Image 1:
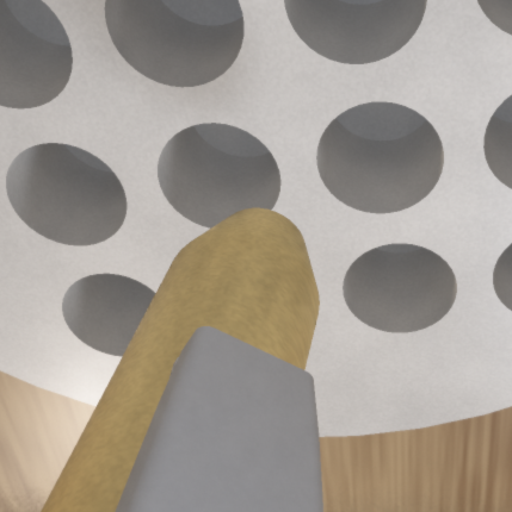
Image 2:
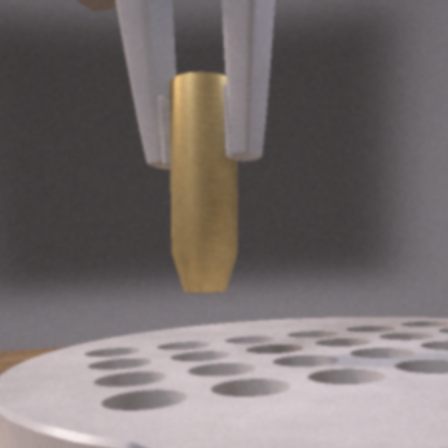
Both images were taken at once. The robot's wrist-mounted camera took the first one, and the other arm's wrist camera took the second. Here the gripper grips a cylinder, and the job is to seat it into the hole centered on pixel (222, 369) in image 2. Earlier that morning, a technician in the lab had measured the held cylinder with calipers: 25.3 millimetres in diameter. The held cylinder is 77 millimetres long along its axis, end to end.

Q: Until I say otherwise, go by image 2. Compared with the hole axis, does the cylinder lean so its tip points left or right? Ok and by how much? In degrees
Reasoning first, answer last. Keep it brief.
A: Tip at [205, 292]
50 mm back along its center line: [203, 160]
If it were straight, that would be at [197, 158]
The difference has a component of 6.1 px right
At about 2.64 px/mm, that's 6.1 / 2.64 = 2.3 mm
Its back end leans asin(2.3 / 50) = 3° that way, so its tip points left
Answer: 3 degrees left

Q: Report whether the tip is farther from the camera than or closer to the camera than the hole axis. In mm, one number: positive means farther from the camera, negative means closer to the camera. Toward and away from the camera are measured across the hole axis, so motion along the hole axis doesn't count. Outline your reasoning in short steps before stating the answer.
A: Image 2: tip at [205, 292], hole at [222, 369]
Image 1: tip at [261, 247], hole at [379, 160]
Let g be the gap along the axis, d the offset away from image 2's camera, and s the offset to the right in image 2
s ≈ -4.8 mm
In image 2 it looks 30.6 mm out along the axis: 0.98 g + 0.19 d = 30.6
In image 1 it looks -20.6 mm across the axis (right is positive): -1.0 d + 0.1 s = -20.6
Solving: g = 27.3 mm, d = 20.1 mm
Answer: 20.1

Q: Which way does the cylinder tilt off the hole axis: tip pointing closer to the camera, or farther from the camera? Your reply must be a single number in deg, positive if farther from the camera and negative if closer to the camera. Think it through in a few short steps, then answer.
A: If it were straight, the cylinder would be seen about 87° from end-on
It's seen about 91° from end-on
Its back end leans 91 - 87 = 4° farther from the camera, so its tip points closer to the camera
Answer: -4
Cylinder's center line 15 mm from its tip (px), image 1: [243, 295]
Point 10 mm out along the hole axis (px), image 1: [379, 186]
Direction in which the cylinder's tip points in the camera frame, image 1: [0.12, -0.56, 0.82]
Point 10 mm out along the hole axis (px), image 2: [220, 342]
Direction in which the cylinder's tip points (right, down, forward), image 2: [0.00, 0.99, 0.11]
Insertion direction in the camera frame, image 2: [0.04, 0.98, 0.19]
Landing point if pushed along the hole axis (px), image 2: [209, 360]
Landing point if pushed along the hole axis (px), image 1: [278, 170]
